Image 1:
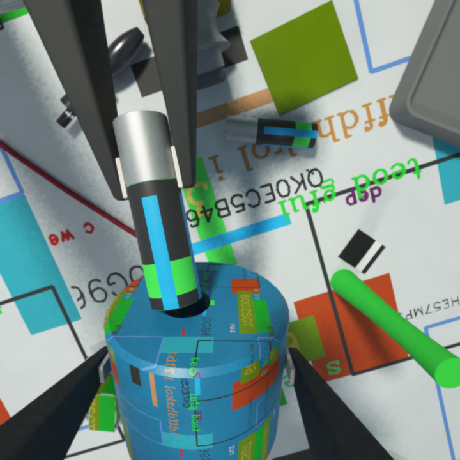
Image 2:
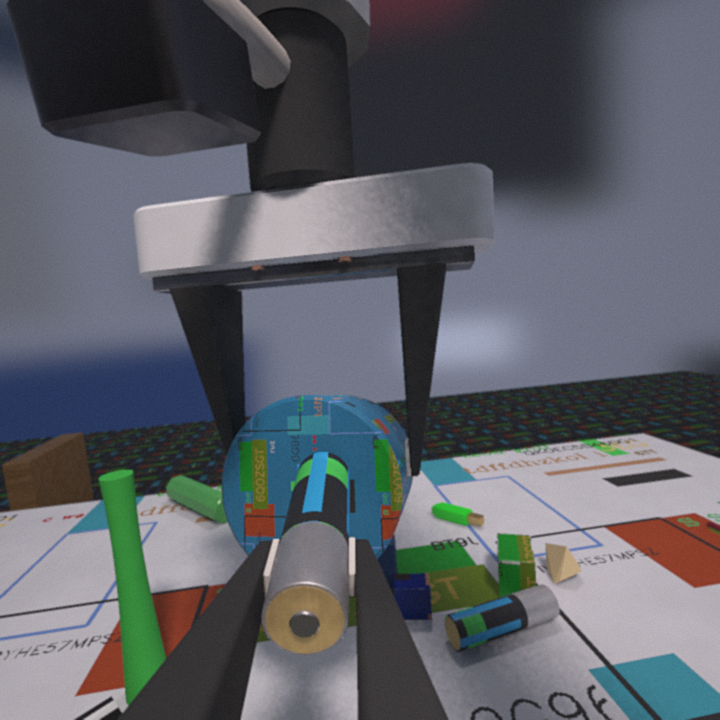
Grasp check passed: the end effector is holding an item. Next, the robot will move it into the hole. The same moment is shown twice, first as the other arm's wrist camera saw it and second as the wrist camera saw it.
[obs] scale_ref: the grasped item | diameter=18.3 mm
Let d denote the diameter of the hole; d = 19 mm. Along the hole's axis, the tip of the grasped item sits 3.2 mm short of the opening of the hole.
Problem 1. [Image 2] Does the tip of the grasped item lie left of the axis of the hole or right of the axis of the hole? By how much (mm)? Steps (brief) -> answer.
Leading end at [323, 475], hole at [320, 487]
Gap along the axis ≈ 3.2 mm
Pushed straight in, it lands at [326, 474]
Its miss has a component of 5.9 px right
Scale that way ≈ 2.7 px/mm
Offset = 5.9 / 2.7 = 2.2 mm
Answer: right, 2.2 mm
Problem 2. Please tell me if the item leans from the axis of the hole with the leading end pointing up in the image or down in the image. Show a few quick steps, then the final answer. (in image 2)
Leading end at [323, 475]
50 mm back along its center line: [311, 572]
If it were straight, that would be at [267, 512]
The difference has a component of 61.5 px down in the image
At about 4.24 px/mm, that's 61.5 / 4.24 = 14.5 mm
Its tail end leans asin(14.5 / 50) = 17° that way, so its leading end points up in the image
Answer: up
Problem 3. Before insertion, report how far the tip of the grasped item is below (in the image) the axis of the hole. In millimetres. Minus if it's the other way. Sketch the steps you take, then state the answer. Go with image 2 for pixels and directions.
Leading end at [323, 475], hole at [320, 487]
Gap along the axis ≈ 3.2 mm
Pushed straight in, it lands at [326, 474]
Its miss has a component of 13.2 px up in the image
Scale that way ≈ 2.83 px/mm
Offset = 13.2 / 2.83 = 4.7 mm
Answer: -4.7
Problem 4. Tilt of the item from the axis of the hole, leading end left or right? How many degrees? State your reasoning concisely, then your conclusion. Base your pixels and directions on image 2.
Leading end at [323, 475]
50 mm back along its center line: [311, 572]
If it were straight, that would be at [267, 512]
The difference has a component of 39.2 px right
At about 3.96 px/mm, that's 39.2 / 3.96 = 9.9 mm
Its tail end leans asin(9.9 / 50) = 11° that way, so its leading end points left
Answer: left, 11°
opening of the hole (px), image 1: [185, 302]
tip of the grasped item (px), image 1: [176, 302]
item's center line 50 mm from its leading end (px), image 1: [149, 163]
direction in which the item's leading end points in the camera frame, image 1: [0.18, 0.98, 0.08]
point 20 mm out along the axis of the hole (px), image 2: [302, 499]
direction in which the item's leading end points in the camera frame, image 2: [-0.01, -0.24, 0.97]
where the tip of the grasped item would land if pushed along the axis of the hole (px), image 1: [177, 309]
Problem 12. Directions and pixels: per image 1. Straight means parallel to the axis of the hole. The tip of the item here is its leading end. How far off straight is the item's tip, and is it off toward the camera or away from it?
19°, toward the camera
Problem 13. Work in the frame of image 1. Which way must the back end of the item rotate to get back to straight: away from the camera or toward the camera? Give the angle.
Toward the camera, 19°
